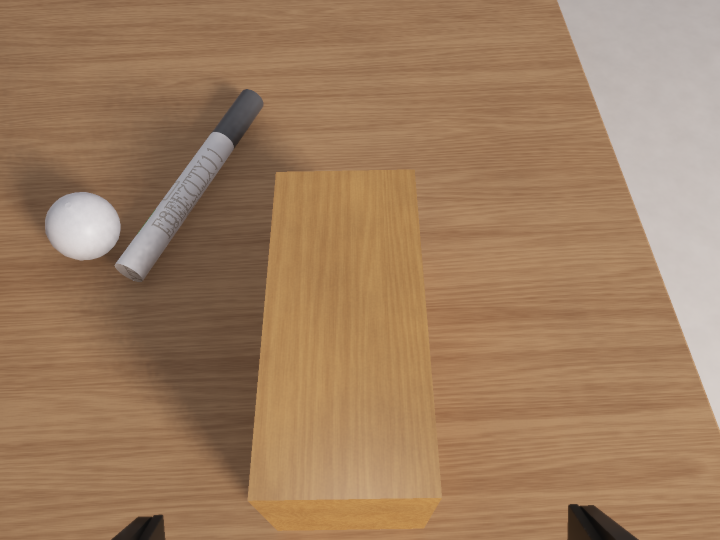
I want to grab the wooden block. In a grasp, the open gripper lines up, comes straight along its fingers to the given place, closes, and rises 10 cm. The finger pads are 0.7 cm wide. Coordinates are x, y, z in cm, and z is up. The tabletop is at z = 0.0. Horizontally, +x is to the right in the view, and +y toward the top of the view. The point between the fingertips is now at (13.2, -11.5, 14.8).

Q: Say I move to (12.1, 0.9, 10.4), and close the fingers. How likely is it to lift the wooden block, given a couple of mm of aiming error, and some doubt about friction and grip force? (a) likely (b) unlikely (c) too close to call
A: b

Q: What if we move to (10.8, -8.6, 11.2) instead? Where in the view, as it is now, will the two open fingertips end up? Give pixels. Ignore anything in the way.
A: (134, 428) and (409, 421)

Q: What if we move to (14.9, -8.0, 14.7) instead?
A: (273, 353) and (611, 345)

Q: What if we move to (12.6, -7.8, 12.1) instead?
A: (201, 387) and (483, 380)

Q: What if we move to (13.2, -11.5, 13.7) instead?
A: (182, 539) and (550, 530)

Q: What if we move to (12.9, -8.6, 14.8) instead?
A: (176, 378) and (525, 369)
